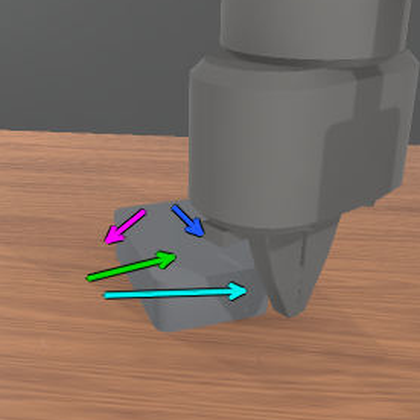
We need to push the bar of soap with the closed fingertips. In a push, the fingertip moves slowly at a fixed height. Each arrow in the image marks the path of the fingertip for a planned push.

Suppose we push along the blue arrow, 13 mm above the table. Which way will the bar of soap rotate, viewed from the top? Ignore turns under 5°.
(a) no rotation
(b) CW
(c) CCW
b
